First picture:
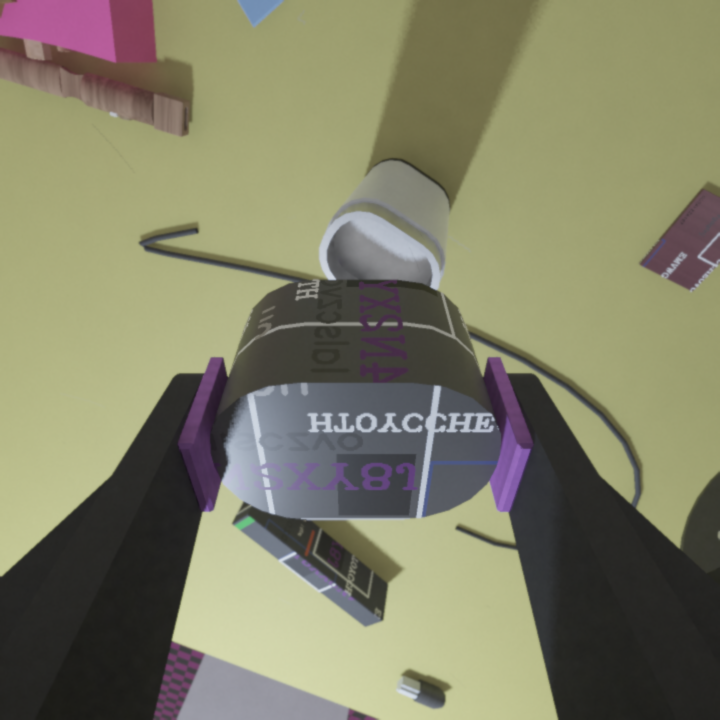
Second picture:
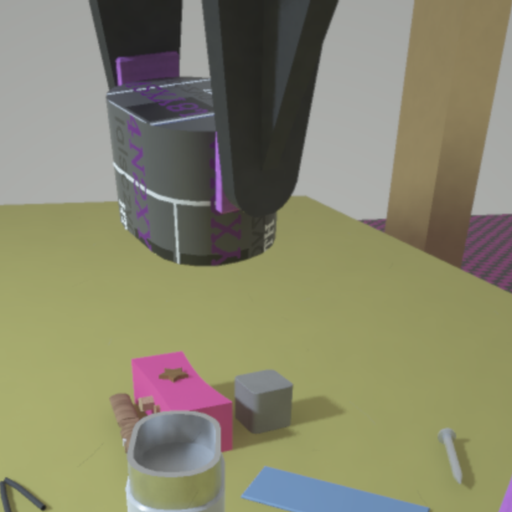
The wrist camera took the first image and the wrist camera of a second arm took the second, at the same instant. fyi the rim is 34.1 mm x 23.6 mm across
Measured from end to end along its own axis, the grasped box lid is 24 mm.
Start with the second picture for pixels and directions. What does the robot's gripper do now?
Swing the grasped box lid's rear end 12 degrees to the far side, pivoting on its leading end. Twist it 30 degrees clockwise, as seen from its rear end. Shift the grasped box lid 7 mm left. Then slide it straight on.
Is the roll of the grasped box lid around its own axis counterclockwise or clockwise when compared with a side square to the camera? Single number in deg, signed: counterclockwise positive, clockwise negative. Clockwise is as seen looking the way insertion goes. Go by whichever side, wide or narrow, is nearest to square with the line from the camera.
+28
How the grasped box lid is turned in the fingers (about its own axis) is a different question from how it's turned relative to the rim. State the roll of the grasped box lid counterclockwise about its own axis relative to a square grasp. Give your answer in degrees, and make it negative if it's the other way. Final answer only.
0
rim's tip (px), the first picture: (378, 267)
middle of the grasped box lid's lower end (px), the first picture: (355, 349)
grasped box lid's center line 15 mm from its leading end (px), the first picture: (355, 410)
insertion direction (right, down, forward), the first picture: [0.18, -0.52, 0.84]
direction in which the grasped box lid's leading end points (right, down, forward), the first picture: [0.00, -0.62, 0.78]
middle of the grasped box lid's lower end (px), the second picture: (196, 226)
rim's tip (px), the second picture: (175, 440)
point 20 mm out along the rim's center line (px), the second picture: (172, 369)
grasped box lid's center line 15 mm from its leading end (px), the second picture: (193, 153)
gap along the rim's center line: 53 mm
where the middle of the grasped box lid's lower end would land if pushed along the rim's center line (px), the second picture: (200, 440)
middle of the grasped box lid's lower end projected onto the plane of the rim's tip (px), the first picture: (392, 248)
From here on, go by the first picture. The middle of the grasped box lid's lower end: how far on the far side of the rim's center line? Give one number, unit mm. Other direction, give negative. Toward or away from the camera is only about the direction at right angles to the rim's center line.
-6
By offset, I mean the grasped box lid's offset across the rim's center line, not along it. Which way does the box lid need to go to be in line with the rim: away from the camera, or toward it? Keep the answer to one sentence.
It needs to go away from the camera.
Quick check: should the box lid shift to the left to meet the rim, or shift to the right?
It should shift to the left.
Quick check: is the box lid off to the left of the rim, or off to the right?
It's off to the right.
